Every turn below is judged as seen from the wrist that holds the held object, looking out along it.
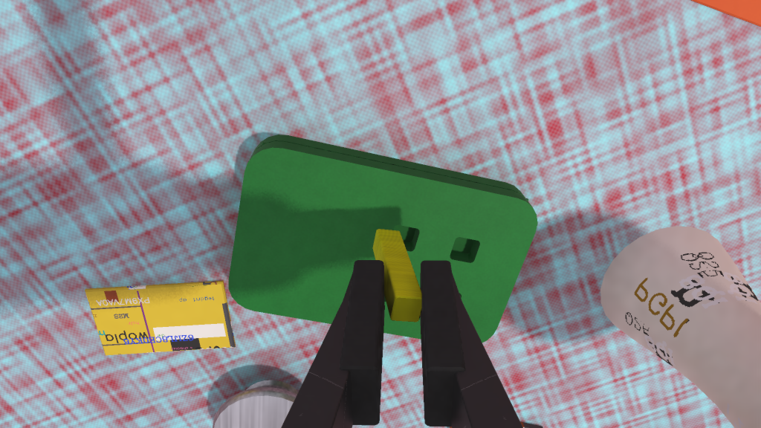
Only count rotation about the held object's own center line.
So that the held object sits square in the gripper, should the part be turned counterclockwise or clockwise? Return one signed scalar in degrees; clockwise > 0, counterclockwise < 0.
-11
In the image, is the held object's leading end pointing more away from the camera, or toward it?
Away
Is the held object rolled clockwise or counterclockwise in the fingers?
Clockwise
